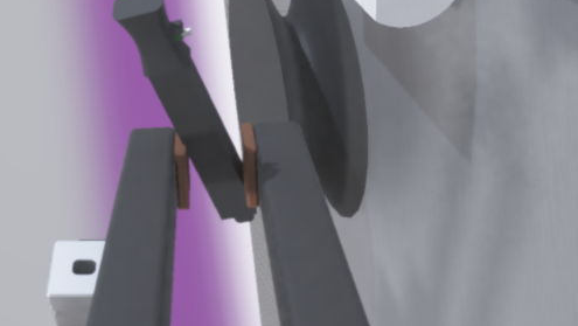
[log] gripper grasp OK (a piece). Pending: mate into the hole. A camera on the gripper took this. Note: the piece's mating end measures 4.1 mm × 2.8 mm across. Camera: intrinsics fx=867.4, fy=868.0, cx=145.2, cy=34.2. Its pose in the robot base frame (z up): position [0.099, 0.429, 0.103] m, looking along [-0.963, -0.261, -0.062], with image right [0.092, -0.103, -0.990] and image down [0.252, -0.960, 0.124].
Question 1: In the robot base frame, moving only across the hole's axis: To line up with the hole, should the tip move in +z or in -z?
+z
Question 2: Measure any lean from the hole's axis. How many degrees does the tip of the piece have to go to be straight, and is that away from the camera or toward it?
1.7°, away from the camera
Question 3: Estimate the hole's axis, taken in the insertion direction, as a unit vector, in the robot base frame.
[-0.46, -0.89, -0.04]
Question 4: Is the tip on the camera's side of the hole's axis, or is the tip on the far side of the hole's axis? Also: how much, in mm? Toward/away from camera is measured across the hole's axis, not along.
Far side, 5.7 mm
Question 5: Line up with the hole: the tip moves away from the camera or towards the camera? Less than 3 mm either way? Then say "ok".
Towards
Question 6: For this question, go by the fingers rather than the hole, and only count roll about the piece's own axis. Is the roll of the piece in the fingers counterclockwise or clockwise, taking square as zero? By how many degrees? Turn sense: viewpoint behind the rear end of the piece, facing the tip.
Clockwise, 1.7 degrees
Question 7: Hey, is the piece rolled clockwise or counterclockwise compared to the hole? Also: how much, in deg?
Counterclockwise, 0.5 degrees
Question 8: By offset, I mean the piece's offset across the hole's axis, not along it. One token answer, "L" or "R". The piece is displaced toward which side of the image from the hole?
R
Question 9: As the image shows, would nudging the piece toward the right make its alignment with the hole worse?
Yes
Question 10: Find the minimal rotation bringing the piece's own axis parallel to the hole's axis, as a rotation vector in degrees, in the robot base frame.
[-14, 7, -2]
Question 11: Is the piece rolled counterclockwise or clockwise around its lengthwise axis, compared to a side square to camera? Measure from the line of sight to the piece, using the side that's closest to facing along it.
Clockwise
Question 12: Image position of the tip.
[245, 217]
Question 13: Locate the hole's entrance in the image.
[84, 266]
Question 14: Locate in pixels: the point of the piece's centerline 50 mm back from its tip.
[159, 46]
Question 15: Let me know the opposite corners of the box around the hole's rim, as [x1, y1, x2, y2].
[72, 259, 96, 274]
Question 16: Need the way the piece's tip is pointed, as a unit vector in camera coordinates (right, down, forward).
[0.35, 0.69, 0.63]
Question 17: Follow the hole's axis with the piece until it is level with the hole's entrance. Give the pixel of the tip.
[245, 221]
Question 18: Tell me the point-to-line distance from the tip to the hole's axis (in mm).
33.4 mm
